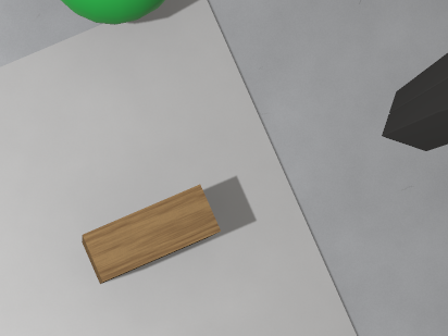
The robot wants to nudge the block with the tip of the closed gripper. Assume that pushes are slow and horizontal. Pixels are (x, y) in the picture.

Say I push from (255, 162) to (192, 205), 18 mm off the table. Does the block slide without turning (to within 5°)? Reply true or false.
true
